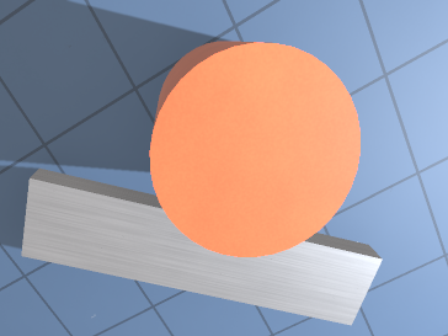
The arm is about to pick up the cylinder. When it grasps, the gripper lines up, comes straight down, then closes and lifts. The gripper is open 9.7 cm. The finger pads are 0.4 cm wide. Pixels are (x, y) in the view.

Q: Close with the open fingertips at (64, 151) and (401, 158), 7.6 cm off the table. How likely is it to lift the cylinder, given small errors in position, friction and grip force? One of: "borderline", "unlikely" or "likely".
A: likely
